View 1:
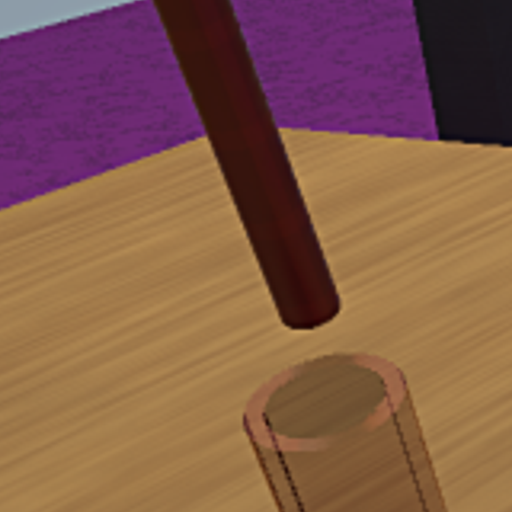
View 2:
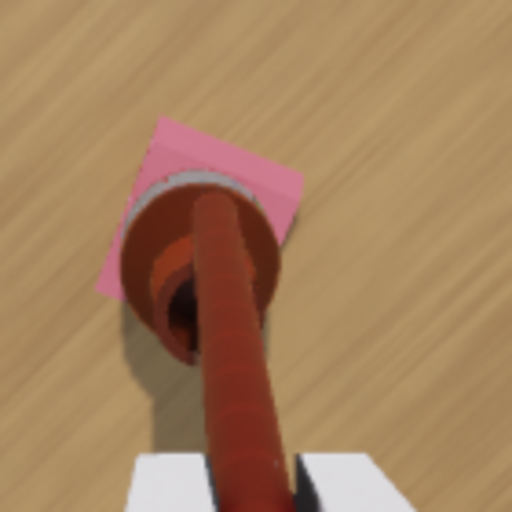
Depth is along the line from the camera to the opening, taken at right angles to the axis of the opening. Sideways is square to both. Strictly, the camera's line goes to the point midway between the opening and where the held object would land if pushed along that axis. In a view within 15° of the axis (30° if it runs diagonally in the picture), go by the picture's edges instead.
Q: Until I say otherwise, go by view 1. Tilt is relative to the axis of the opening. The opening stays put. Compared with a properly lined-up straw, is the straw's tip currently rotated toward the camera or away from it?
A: The tip is rotated 5° away from the camera.
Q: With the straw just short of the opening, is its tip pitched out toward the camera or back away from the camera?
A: Back away from the camera
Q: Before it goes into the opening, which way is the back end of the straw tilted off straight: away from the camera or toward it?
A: The back end is tilted 5° toward the camera.
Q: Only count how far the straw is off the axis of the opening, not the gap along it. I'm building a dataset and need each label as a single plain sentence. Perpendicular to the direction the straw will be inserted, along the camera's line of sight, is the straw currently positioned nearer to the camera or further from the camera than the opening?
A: It is positioned further from the camera.
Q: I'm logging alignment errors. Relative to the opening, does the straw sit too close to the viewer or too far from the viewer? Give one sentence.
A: It sits too far from the viewer.
